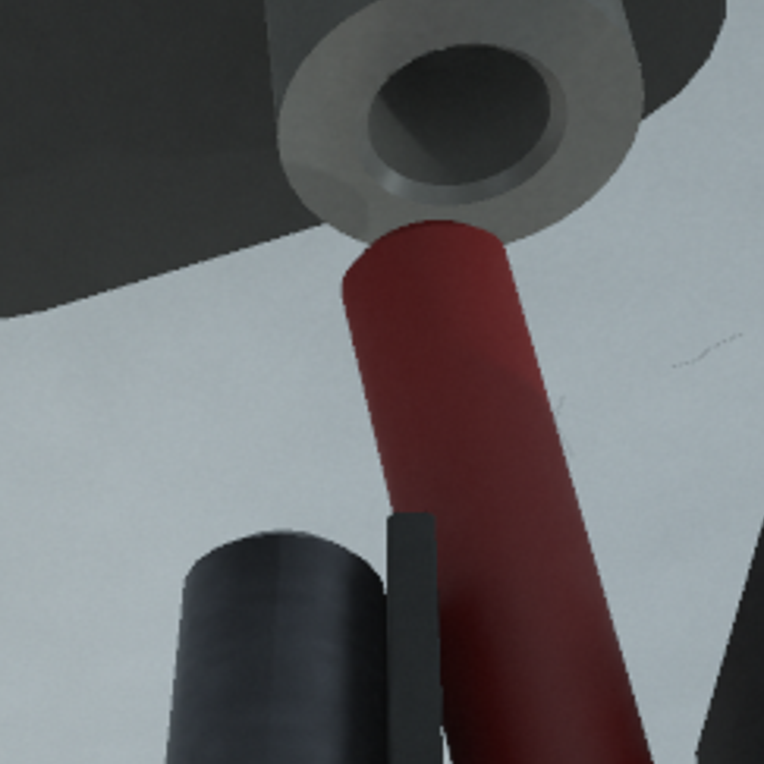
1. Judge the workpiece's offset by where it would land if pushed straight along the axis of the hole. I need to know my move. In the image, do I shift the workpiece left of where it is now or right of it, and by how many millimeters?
Right of it, 3.7 mm
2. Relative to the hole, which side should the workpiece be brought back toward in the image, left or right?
Right
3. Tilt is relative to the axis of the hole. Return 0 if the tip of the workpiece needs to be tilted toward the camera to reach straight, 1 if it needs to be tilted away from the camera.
1
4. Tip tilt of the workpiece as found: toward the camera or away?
As found, the tip is tilted 9° toward the camera.
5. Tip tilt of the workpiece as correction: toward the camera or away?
As correction, the tip should be tilted 9° away from the camera.
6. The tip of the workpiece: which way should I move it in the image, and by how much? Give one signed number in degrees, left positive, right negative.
-5°
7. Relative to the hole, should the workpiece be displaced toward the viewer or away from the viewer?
Toward the viewer
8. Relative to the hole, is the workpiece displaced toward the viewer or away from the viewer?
Away from the viewer
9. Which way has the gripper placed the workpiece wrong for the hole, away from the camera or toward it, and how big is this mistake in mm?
Away from the camera, 4.8 mm.
